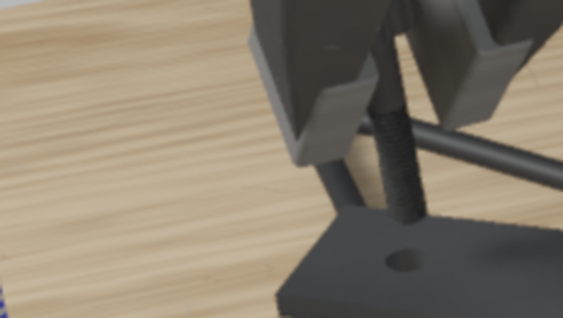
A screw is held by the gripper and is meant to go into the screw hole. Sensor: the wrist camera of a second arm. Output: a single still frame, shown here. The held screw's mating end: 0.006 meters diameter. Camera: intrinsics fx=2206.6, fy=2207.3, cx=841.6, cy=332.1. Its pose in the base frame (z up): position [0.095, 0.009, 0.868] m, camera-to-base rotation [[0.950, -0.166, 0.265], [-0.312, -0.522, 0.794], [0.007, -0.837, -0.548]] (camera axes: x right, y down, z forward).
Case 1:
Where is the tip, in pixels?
(409, 214)
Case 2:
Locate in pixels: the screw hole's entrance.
(407, 260)
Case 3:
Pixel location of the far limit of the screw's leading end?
(407, 202)
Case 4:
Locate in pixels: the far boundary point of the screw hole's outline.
(406, 248)
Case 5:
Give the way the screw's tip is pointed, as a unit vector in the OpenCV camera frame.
[0.03, 0.76, 0.65]
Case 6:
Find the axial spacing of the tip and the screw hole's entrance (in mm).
9
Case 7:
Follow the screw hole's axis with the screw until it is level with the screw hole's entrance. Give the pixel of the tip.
(415, 267)
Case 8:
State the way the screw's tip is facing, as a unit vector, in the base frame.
[0.08, 0.11, -0.99]
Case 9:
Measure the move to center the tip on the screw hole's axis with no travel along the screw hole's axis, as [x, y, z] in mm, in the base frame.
[-0.8, 2.6, 0.0]
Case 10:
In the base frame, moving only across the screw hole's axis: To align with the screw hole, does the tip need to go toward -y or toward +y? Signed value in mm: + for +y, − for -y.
3
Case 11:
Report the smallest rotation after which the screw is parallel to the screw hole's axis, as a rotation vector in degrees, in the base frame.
[-6, 4, 0]
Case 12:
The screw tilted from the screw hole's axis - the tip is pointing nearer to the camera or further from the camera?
further
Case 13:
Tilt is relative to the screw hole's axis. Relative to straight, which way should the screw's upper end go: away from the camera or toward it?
Its upper end should go away from the camera.
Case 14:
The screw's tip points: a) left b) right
b
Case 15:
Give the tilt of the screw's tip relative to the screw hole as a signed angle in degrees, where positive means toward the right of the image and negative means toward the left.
+4°
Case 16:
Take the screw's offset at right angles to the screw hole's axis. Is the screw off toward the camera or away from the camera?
toward the camera
